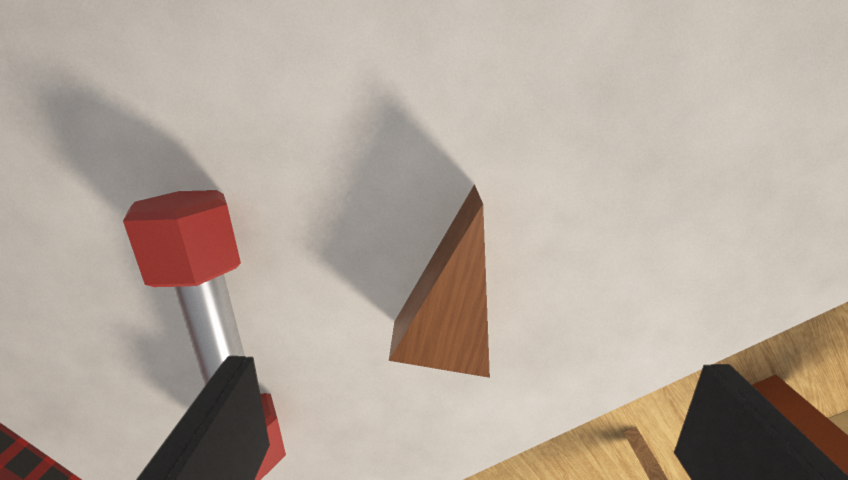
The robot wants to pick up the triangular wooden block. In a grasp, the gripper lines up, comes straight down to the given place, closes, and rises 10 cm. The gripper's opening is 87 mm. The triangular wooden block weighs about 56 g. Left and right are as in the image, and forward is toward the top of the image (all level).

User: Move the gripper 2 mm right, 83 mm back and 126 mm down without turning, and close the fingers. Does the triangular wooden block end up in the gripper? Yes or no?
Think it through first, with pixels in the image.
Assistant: Open fingertips: (374, 349) and (523, 351)
Their height above the table: 16 mm
Way in: clear.
The fingers overlap it by 20 mm from their tips.
Width at the pads: 54 mm
Once gripped, the pads press on it head-on.
Weight: about 56 g
Center of mass: (450, 301), 29 mm horizontally from the middle of where it's gripped
The pads can hold that.
Answer: Yes

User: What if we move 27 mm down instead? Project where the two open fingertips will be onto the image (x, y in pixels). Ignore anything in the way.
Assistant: (302, 326) and (625, 331)

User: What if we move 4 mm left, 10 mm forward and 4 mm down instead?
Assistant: (244, 350) and (666, 357)

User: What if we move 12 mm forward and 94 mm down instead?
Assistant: (347, 208) and (556, 211)

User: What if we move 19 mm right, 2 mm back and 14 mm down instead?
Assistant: (363, 368) and (728, 374)

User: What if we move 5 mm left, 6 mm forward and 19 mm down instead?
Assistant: (270, 323) and (624, 329)

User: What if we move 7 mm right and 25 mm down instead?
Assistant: (325, 332) and (656, 337)

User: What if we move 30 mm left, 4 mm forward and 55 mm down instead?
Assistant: (236, 266) and (499, 270)

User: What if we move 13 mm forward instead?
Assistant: (253, 349) and (704, 356)
